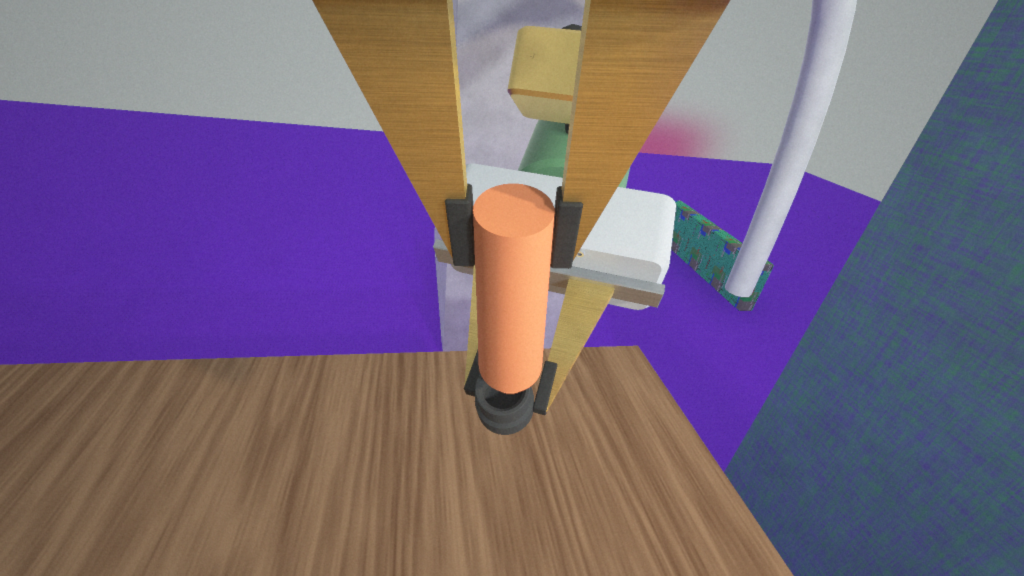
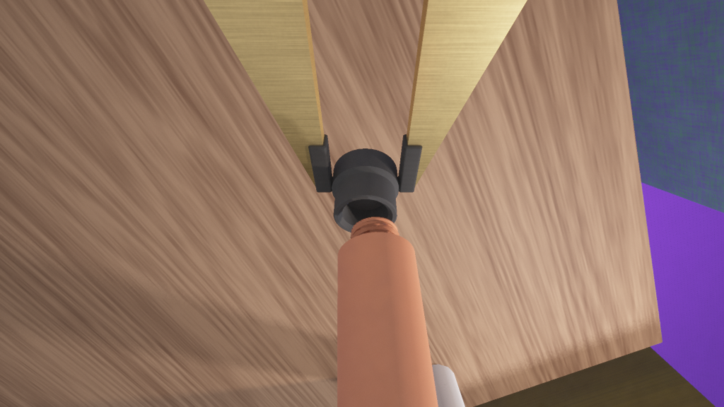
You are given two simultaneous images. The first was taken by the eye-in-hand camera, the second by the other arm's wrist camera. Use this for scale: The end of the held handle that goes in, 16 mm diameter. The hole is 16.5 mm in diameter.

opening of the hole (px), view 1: (502, 387)
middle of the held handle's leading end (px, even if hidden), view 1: (510, 375)
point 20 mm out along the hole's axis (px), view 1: (498, 367)
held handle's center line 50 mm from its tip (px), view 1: (511, 298)
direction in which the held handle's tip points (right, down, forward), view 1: [-0.02, 0.62, 0.78]
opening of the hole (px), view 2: (365, 217)
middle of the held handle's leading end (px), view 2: (374, 232)
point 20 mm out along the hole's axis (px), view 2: (365, 267)
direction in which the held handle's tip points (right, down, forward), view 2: [-0.03, -0.70, 0.72]
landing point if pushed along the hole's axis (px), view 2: (373, 212)
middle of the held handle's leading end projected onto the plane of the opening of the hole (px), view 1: (511, 383)
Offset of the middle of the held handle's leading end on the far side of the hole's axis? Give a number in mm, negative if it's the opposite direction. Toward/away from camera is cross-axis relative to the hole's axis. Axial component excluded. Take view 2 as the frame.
-2
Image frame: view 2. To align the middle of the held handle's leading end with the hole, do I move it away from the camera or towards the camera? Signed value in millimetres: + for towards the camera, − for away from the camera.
-2
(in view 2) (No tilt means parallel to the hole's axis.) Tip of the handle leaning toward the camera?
No
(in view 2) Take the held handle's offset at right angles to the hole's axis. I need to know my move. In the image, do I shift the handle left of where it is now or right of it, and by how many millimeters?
Left of it, 3 mm
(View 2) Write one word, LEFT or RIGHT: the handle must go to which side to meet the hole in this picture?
LEFT
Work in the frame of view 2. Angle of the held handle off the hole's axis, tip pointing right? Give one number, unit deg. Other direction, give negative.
-2.1
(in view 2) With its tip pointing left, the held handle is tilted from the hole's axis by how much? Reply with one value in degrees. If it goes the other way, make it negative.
2.1
